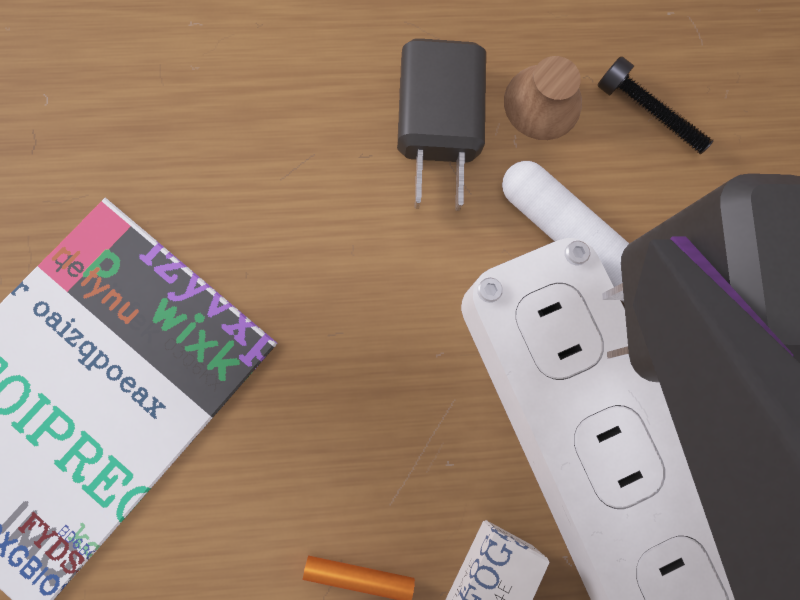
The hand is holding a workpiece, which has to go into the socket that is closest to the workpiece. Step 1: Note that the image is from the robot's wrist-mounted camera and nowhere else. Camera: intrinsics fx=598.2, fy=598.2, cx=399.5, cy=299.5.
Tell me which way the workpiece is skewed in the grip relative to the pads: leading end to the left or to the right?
left
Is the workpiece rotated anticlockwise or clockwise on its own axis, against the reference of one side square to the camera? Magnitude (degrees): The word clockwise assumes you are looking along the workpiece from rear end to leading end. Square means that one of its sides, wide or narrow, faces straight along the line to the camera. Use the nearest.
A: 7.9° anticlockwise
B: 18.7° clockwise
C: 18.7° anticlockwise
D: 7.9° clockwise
B
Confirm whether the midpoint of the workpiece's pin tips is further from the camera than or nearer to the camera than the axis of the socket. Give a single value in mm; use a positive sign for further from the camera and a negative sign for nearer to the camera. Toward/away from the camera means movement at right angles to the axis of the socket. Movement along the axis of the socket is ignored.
+0.1
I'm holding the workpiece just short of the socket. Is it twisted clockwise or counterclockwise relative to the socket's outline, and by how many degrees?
Clockwise, 22.8 degrees.
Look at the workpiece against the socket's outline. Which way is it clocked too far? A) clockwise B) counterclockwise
A
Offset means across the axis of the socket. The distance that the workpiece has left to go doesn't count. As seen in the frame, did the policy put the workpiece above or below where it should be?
Below
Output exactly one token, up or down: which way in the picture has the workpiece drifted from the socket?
down
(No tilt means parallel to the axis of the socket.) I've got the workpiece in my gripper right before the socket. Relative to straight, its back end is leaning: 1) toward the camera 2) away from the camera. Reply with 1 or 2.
2
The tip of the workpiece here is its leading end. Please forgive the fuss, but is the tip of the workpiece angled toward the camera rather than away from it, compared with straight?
Yes
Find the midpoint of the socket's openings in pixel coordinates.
x=559, y=330
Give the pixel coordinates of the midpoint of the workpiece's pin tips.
x=618, y=326
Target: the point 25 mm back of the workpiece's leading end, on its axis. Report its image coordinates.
x=681, y=303
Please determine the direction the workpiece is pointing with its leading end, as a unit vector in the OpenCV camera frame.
[-0.09, 0.20, 0.98]
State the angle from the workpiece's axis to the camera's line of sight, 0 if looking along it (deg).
26.5
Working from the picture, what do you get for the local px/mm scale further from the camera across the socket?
3.5
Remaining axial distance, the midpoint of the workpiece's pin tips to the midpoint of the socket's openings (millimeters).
35.5 mm
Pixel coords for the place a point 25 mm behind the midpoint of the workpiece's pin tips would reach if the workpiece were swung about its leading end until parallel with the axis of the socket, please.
x=676, y=307
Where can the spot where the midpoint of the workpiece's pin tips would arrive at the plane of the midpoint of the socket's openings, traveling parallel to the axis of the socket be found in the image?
x=565, y=342
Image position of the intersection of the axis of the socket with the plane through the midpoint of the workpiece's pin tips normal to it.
x=611, y=310
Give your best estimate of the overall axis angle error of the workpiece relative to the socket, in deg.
2.6
